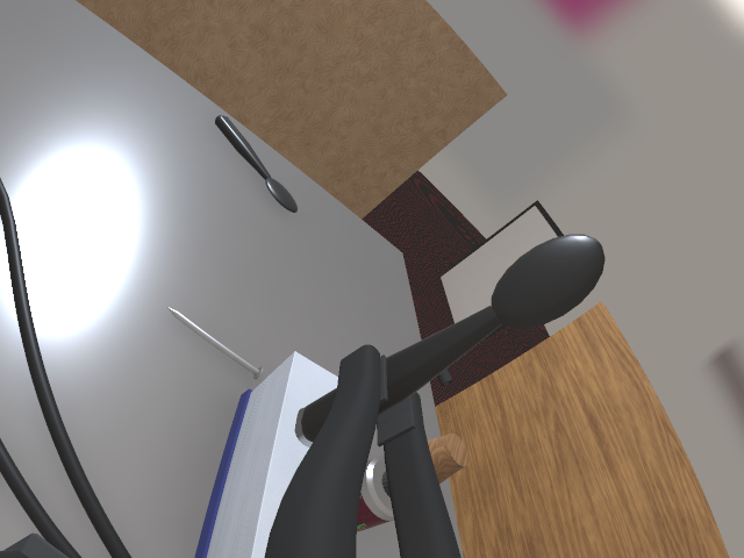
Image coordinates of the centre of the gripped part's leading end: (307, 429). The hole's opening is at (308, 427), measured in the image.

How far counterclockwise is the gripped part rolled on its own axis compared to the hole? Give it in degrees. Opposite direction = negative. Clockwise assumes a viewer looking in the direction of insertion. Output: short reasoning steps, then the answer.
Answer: Across its leading end, its midline runs from (305, 418) to (309, 441)
Matched to the hole, that would run from (308, 419) to (306, 439)
So it's rolled about 17° counterclockwise
Answer: 17

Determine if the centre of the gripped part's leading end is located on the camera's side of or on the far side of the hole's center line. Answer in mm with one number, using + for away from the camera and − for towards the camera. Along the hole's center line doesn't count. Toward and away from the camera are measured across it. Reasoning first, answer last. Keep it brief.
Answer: Leading end at (307, 429), hole at (308, 427)
Gap along the axis ≈ 6.8 mm
Pushed straight in, it lands at (297, 436)
Its miss has a component of 14.4 px towards the camera
Scale that way ≈ 1.81 px/mm
Offset = 14.4 / 1.81 = 8.0 mm
Answer: -8.0

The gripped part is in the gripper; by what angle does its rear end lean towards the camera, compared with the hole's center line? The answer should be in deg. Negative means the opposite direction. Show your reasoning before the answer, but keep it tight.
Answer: Leading end at (307, 429)
50 mm back along its center line: (417, 364)
If it were straight, that would be at (399, 362)
The difference has a component of 16.6 px away from the camera
At about 1.54 px/mm, that's 16.6 / 1.54 = 10.8 mm
Its rear end leans asin(10.8 / 50) = 12° that way, so its leading end points towards the camera
Answer: -12

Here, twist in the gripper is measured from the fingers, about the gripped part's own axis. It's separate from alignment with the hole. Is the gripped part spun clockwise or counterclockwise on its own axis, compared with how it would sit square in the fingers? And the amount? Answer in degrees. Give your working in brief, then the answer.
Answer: Across its leading end, its midline runs from (305, 418) to (309, 441)
Square in the fingers, that would run from (309, 420) to (305, 438)
So it's rolled about 24° counterclockwise
Answer: 24 deg counterclockwise

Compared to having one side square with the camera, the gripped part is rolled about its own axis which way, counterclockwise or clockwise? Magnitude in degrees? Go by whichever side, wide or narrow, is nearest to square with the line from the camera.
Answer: 33 deg clockwise
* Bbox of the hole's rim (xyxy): [294, 407, 322, 447]
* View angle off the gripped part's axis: 57 deg
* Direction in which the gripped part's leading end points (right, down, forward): [-0.79, 0.56, 0.25]
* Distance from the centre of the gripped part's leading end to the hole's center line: 7.9 mm
